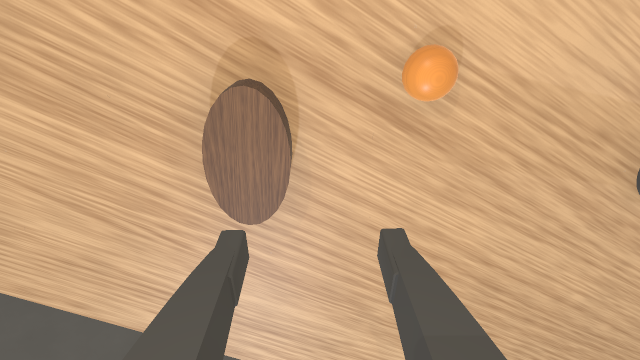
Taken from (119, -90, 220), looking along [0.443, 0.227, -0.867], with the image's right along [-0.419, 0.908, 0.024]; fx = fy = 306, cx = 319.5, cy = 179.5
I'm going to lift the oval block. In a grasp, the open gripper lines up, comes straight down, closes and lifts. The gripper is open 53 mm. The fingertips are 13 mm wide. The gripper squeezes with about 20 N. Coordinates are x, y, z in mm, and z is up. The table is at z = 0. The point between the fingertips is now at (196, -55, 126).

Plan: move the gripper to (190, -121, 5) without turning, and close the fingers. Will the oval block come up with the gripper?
No

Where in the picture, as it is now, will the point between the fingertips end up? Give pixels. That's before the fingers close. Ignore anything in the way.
(229, 91)
